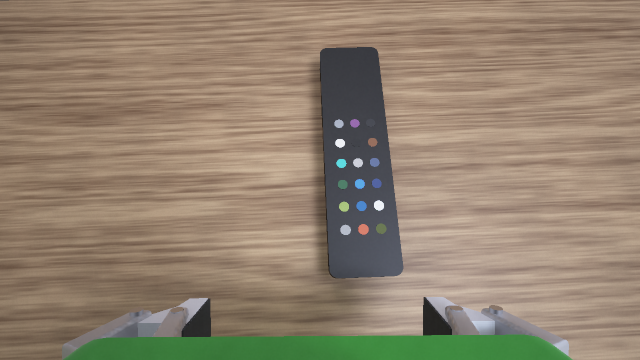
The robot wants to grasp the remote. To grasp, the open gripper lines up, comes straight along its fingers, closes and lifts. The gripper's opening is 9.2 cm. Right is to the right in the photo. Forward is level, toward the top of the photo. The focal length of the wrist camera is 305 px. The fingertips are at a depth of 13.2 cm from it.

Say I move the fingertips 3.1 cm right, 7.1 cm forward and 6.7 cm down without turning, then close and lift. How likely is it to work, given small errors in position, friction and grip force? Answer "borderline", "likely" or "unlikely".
likely
